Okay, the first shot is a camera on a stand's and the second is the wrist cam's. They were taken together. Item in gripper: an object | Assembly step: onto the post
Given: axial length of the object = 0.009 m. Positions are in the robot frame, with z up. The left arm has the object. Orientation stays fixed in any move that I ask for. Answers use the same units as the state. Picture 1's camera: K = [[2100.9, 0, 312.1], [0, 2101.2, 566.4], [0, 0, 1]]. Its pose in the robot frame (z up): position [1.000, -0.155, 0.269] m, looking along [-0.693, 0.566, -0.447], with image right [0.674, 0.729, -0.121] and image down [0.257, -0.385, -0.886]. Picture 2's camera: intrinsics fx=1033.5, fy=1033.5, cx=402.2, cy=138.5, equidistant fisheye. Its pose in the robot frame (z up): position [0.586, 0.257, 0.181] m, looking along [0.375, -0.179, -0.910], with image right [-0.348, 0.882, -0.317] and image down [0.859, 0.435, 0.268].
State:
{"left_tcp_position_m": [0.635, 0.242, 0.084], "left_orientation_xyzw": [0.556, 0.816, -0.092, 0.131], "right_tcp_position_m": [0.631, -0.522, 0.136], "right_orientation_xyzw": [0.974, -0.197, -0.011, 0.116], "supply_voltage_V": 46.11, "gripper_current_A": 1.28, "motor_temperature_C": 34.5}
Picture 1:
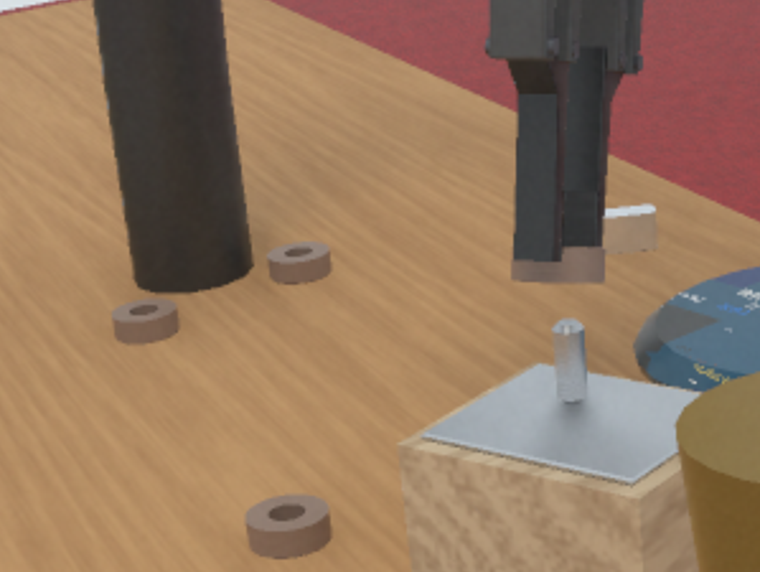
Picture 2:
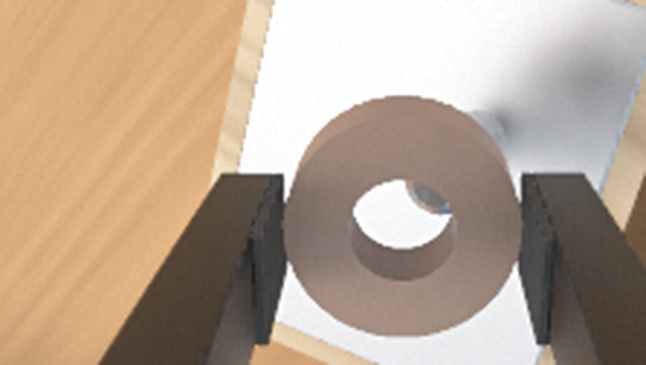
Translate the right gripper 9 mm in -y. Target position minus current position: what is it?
[0.000, -0.009, 0.000]
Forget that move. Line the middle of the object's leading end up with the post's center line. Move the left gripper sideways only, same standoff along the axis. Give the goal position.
[0.637, 0.243, 0.084]
